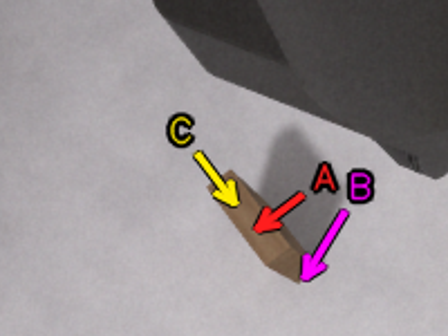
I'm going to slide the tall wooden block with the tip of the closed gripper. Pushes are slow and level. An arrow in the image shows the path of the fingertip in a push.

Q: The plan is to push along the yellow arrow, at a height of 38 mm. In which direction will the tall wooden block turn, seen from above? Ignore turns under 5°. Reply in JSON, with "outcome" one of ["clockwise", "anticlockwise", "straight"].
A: {"outcome": "straight"}
